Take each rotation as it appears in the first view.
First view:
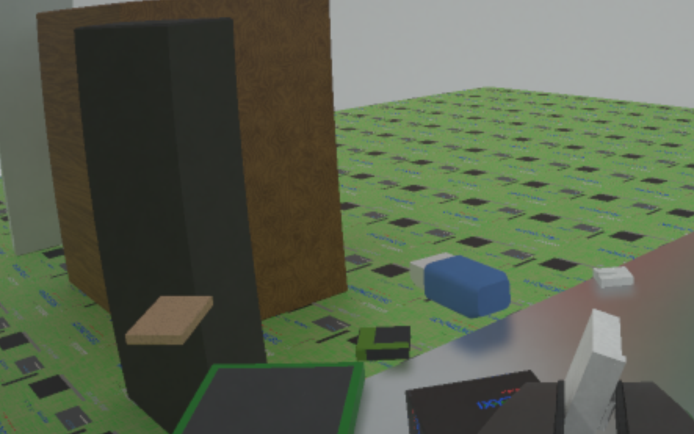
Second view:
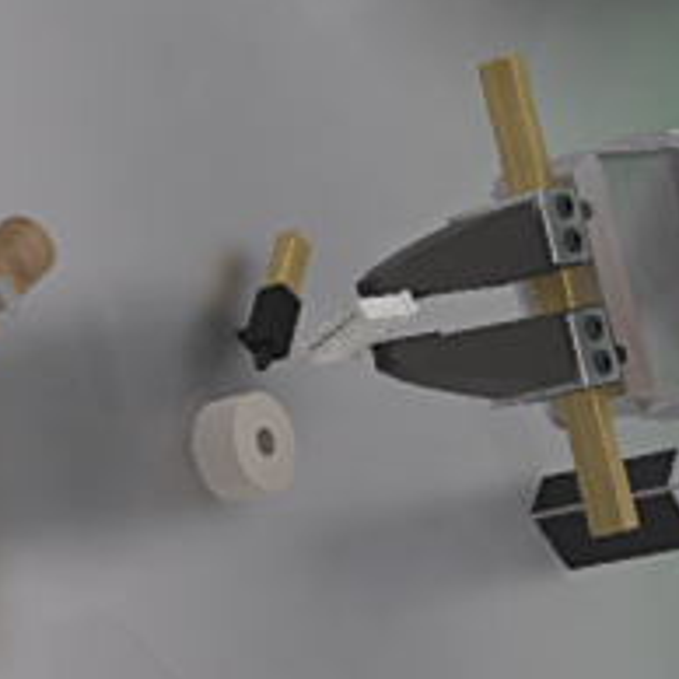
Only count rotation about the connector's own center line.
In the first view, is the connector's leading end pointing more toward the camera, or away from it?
away
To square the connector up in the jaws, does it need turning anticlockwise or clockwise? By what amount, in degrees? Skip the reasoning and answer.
anticlockwise, 20 degrees
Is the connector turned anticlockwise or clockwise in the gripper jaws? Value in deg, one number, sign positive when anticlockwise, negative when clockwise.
-20
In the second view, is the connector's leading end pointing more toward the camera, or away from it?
toward
